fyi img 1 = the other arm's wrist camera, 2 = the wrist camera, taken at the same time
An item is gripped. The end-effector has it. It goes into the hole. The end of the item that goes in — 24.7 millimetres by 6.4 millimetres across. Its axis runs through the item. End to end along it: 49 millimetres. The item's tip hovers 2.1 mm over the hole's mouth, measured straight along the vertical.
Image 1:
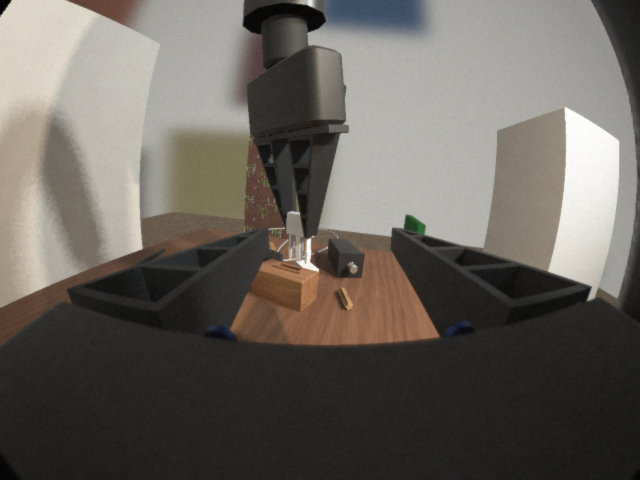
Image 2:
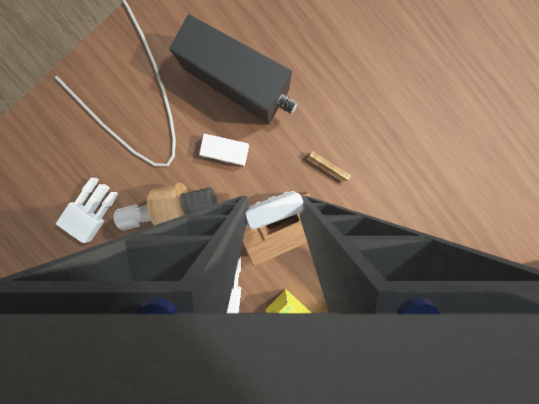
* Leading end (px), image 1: (299, 260)
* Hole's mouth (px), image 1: (289, 266)
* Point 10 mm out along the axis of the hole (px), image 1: (289, 257)
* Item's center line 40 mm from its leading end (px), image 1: (300, 222)
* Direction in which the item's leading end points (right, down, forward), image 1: [-0.06, 0.96, 0.27]
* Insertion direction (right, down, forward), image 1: [-0.09, 0.97, 0.22]
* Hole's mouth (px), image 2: (281, 223)
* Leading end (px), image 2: (272, 201)
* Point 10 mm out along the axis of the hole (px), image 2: (282, 226)
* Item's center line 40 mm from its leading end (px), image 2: (274, 209)
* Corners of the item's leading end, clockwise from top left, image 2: (256, 202), (286, 191), (289, 200), (259, 211)
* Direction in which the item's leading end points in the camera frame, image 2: [0.00, -0.11, 0.99]
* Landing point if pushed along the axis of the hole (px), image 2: (273, 201)
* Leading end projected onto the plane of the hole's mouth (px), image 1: (299, 262)

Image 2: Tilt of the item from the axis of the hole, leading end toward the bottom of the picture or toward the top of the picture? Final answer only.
Up

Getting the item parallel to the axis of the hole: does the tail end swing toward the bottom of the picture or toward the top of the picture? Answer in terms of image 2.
Up

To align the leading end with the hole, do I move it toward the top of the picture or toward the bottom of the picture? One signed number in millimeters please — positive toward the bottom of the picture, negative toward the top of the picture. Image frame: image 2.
15.9

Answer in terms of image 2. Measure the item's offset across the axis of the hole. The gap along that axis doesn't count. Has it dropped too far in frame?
No

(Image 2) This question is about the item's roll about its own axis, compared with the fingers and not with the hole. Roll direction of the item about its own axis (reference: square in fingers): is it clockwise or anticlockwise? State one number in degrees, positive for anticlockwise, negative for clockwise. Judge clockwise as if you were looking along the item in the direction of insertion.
20.3

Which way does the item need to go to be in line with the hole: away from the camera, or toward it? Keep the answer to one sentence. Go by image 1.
It needs to go toward the camera.
